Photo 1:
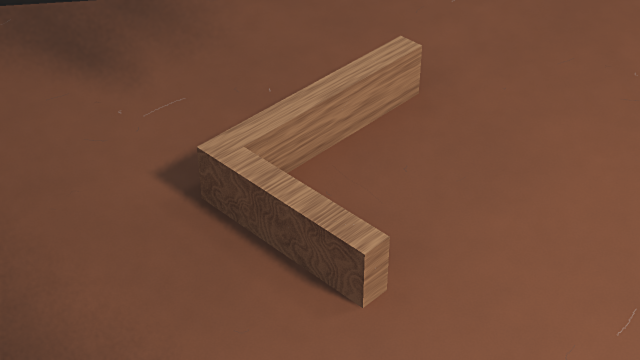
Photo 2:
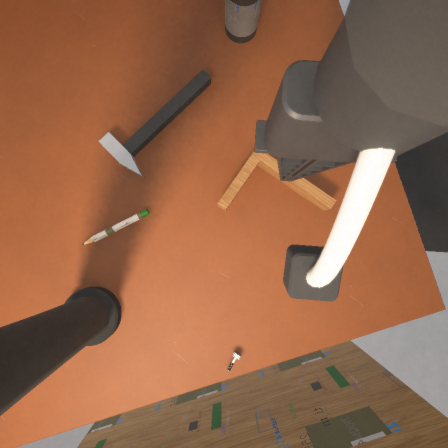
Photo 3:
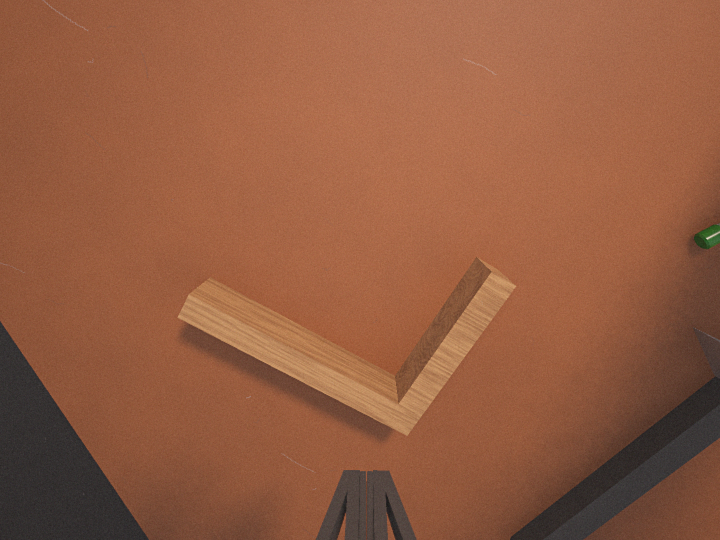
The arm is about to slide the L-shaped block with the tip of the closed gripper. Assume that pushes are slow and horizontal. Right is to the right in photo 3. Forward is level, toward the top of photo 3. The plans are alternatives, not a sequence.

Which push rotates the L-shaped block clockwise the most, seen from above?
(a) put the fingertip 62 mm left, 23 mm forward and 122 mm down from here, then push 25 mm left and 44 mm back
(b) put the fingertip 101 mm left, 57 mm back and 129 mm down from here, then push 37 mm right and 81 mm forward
(b)
